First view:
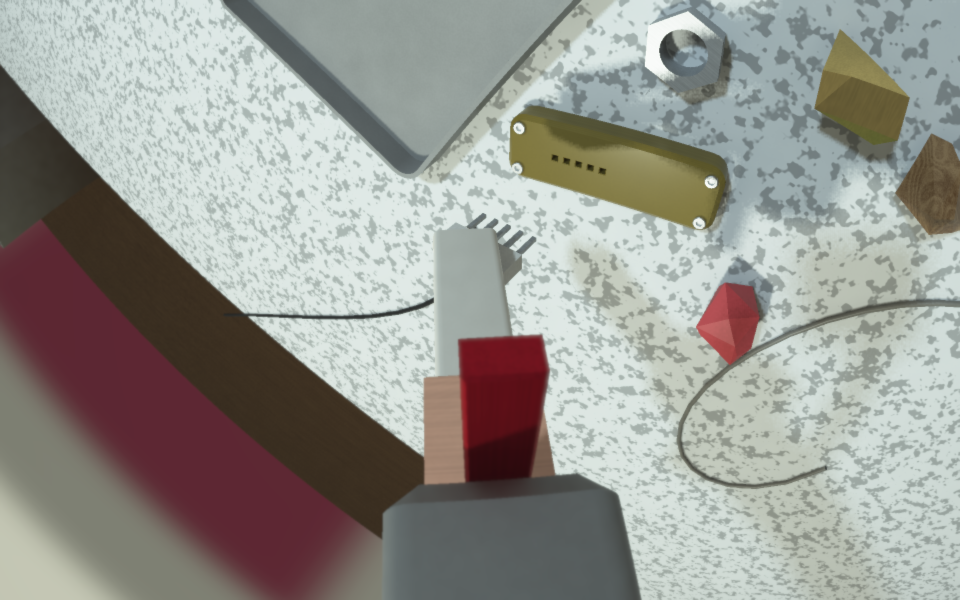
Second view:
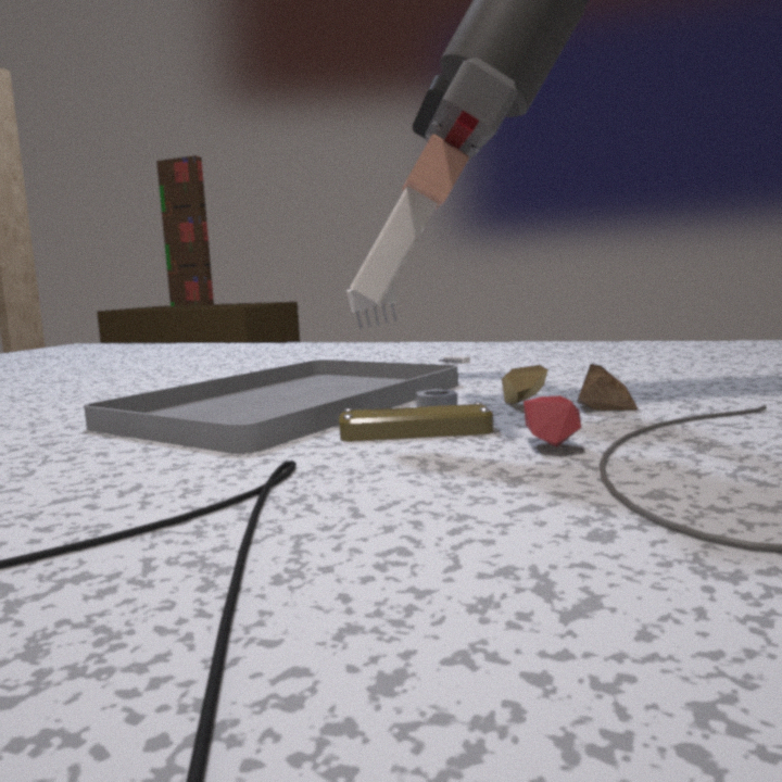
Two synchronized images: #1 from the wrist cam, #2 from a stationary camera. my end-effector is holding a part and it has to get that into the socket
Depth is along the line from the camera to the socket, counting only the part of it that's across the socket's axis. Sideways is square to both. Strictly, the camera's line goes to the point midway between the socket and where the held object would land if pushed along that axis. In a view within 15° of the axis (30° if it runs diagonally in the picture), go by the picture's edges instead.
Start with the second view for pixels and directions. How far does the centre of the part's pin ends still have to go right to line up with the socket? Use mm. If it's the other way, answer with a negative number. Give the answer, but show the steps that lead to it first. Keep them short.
Leading end at [378, 325], socket at [392, 412]
Gap along the axis ≈ 51.7 mm
Pushed straight in, it lands at [382, 413]
Its miss has a component of 10.2 px left
Scale that way ≈ 1.7 px/mm
Offset = 10.2 / 1.7 = 6.0 mm
Answer: 6.0
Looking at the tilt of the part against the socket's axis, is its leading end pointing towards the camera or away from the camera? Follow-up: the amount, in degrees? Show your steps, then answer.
If it were straight, the part would be seen about 86° from end-on
It's seen about 81° from end-on
Its tail end leans 86 - 81 = 5° towards the camera, so its leading end points away from the camera
Answer: 5° away
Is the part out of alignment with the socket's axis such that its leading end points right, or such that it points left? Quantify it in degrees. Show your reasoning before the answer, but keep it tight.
Leading end at [378, 325]
10 mm back along its center line: [374, 308]
If it were straight, that would be at [377, 307]
The difference has a component of 3.1 px left
At about 1.75 px/mm, that's 3.1 / 1.75 = 1.8 mm
Its tail end leans asin(1.8 / 10) = 10° that way, so its leading end points right
Answer: 10° right
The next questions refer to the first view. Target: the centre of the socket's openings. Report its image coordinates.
[578, 164]
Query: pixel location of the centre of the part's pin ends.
[508, 226]
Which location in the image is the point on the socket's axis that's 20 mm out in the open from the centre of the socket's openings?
[560, 187]
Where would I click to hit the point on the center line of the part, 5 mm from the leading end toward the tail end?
[499, 234]
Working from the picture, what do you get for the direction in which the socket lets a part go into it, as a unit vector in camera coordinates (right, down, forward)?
[0.47, -0.61, 0.63]
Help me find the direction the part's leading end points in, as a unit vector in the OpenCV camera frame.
[0.62, -0.60, 0.50]
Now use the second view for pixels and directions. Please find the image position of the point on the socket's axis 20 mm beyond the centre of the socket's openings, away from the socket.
[391, 379]
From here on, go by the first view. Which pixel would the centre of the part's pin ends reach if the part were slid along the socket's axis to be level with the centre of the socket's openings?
[564, 161]
